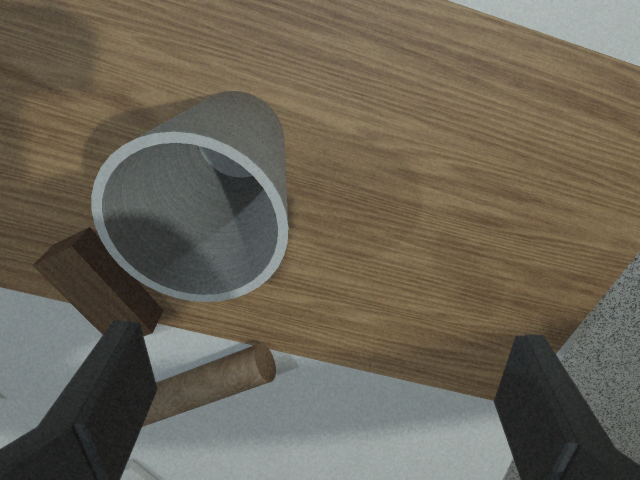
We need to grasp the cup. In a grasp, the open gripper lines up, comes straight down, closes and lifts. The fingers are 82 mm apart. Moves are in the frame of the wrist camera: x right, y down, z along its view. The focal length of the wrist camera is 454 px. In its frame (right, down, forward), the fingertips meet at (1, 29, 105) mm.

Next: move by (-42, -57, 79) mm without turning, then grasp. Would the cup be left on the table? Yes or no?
No

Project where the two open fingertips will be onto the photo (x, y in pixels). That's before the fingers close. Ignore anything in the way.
(118, 167) and (319, 172)

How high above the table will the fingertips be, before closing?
51 mm

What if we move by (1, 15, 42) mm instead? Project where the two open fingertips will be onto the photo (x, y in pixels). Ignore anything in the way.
(199, 370) and (452, 379)

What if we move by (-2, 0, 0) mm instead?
(140, 356) and (493, 369)

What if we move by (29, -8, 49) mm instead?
(288, 295) and (529, 303)
